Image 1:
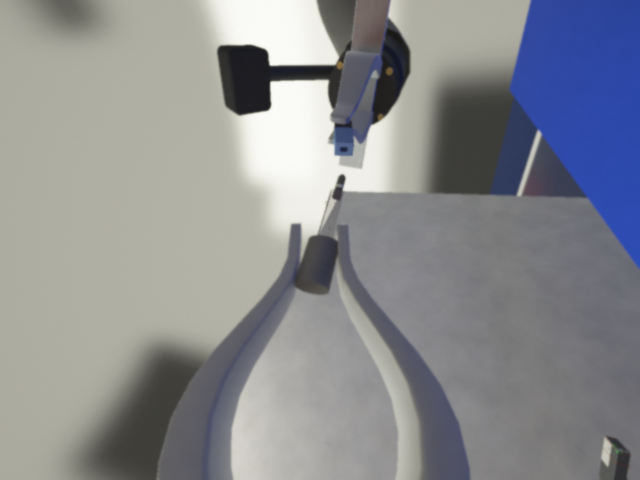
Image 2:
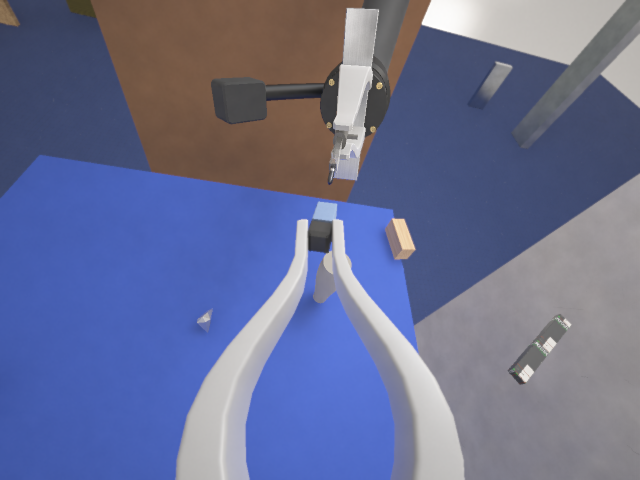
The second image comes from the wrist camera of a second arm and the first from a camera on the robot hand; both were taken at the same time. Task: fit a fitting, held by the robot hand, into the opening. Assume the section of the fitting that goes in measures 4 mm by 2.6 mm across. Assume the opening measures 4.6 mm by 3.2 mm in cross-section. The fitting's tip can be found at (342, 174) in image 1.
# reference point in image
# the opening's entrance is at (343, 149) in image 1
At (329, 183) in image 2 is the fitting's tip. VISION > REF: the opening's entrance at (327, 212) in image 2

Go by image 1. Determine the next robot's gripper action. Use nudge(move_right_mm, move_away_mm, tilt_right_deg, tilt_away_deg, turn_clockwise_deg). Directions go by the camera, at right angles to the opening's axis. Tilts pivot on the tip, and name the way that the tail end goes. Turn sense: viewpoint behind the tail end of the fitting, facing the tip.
nudge(1.4, 2.8, 12, 2, 0)
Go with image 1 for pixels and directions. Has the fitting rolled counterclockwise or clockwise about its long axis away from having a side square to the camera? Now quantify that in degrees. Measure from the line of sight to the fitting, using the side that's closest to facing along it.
Hard to tell from this view: somewhere between 23 degrees clockwise and 13 degrees counterclockwise. A closer look or another angle would help.
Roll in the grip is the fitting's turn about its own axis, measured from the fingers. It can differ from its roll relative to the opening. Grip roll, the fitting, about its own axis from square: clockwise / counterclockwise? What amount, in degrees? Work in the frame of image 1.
Unclear from this view: probably between 7 degrees clockwise and 24 degrees counterclockwise. A closer look or another angle would help.
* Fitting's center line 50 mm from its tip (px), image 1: (319, 259)
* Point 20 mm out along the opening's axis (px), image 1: (345, 172)
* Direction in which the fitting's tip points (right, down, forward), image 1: [0.22, -0.75, 0.62]
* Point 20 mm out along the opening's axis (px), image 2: (332, 191)
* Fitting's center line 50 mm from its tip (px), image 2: (341, 134)
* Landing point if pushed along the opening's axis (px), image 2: (321, 207)
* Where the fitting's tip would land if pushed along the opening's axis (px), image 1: (340, 145)
